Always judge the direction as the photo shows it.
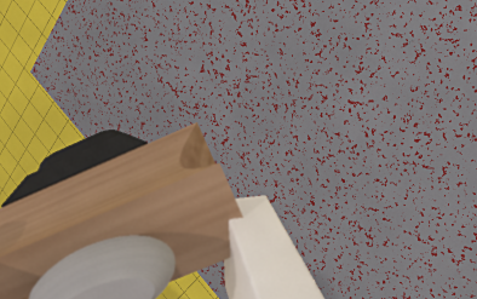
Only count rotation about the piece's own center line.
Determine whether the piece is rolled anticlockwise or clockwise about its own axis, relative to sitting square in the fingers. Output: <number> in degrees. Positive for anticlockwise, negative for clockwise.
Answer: 18
